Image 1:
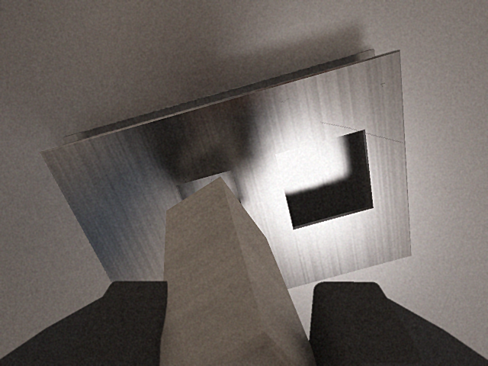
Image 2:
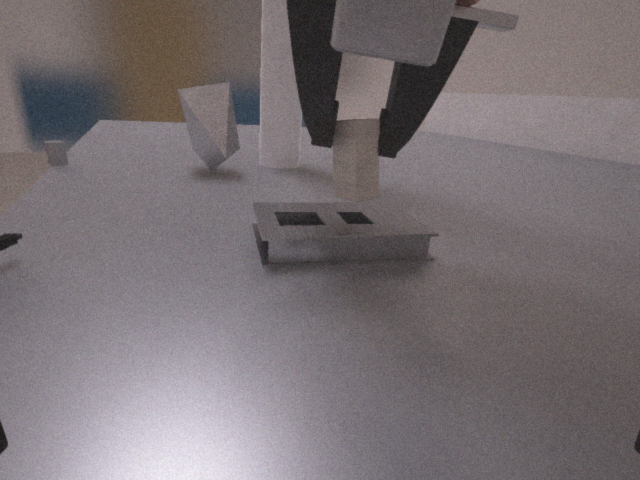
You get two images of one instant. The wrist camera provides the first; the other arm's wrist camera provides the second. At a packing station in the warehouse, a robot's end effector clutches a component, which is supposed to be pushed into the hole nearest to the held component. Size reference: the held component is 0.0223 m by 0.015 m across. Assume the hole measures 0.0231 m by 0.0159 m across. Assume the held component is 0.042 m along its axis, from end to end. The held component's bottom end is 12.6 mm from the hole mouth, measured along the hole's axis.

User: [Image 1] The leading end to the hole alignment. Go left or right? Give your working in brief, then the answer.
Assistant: Leading end at (219, 223), hole at (215, 213)
Gap along the axis ≈ 12.6 mm
Pushed straight in, it lands at (218, 201)
Its miss has a component of 3.0 px right
Scale that way ≈ 3.5 px/mm
Offset = 3.0 / 3.5 = 0.9 mm
Final answer: left
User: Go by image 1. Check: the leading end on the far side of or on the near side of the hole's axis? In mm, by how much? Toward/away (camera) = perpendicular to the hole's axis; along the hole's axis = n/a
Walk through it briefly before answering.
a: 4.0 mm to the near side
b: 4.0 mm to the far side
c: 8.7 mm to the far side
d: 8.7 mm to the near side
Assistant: Image 1: leading end at (219, 223), hole at (215, 213)
Image 2: leading end at (355, 198), hole at (354, 217)
Let g be the gap along the axis, d the offset away from image 1's camera, and s the offset to the right in image 1
s ≈ 0.9 mm
In image 1 it looks 2.5 mm out along the axis: 0.48 g + 0.88 d - 0.01 s = 2.5
In image 2 it looks 10.9 mm out along the axis: 0.96 g + 0.29 d - 0.02 s = 10.9
Solving: g = 12.6 mm, d = -4.0 mm
Final answer: a
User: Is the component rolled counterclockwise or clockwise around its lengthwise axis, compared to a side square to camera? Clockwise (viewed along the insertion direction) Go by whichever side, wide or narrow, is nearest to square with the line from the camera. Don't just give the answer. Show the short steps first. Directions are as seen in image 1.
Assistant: Across its leading end, its midline runs from (196, 237) to (242, 209)
Square to the camera, that would run from (192, 229) to (245, 217)
So it's rolled about 23° counterclockwise
Final answer: counterclockwise
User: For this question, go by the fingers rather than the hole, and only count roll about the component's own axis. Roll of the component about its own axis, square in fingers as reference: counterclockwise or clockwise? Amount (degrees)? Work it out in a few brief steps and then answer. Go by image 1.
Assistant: Across its leading end, its midline runs from (196, 237) to (242, 209)
Square in the fingers, that would run from (191, 226) to (245, 220)
So it's rolled about 31° counterclockwise
Final answer: counterclockwise, 31°
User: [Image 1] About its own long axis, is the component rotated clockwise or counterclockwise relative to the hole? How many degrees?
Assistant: counterclockwise, 17°
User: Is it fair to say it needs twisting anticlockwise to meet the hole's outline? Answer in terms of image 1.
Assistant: No
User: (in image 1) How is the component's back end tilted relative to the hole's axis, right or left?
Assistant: right
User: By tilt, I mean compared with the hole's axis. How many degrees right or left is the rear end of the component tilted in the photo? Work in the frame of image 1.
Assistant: 6° right.
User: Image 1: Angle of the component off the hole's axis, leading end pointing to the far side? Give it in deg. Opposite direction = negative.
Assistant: -5
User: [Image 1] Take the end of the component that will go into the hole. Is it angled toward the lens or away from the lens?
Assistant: Toward the lens
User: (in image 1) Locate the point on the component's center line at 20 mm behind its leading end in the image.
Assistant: (231, 282)
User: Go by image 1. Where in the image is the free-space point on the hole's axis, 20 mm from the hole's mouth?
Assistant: (216, 254)
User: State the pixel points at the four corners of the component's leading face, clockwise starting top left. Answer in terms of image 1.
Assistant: (170, 209), (219, 178), (262, 236), (218, 262)
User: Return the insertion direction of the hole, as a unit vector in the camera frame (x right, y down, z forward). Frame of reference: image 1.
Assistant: [-0.09, -0.39, 0.92]
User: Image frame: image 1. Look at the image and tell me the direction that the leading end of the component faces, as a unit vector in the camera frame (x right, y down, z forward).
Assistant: [-0.19, -0.46, 0.87]
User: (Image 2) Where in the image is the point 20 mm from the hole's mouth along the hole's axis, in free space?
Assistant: (358, 184)
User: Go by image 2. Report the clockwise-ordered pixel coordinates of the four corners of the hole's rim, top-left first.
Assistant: (336, 212), (360, 212), (374, 223), (347, 224)
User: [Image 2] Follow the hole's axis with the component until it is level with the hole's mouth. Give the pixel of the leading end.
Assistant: (353, 219)
